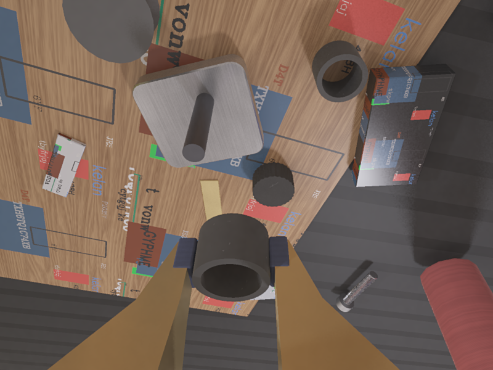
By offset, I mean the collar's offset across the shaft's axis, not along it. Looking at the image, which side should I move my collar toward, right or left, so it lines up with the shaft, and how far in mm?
Left, 23.9 mm
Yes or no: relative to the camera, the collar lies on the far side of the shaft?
Yes
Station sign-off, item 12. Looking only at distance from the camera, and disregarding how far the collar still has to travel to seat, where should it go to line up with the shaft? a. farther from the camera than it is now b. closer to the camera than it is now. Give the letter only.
b
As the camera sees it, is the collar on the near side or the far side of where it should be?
the far side
